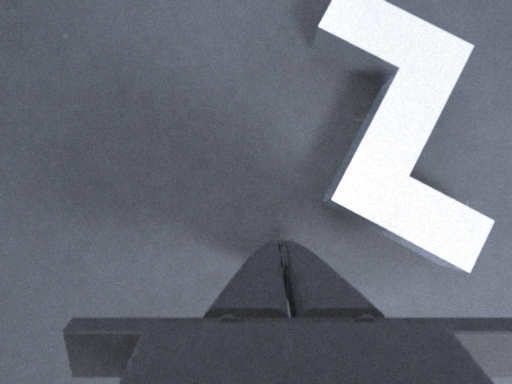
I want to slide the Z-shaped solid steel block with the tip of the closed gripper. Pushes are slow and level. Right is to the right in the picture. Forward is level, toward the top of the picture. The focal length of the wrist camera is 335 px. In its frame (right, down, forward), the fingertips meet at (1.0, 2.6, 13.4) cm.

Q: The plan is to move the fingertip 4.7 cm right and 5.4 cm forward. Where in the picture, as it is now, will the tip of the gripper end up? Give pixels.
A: (395, 126)

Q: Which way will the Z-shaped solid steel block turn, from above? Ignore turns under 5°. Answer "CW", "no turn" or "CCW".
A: no turn

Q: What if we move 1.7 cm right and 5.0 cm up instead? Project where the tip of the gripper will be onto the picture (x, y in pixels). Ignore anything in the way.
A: (362, 281)

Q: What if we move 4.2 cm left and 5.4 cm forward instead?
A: (178, 125)

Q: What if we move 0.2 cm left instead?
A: (276, 257)

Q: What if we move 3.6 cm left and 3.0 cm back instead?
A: (189, 335)
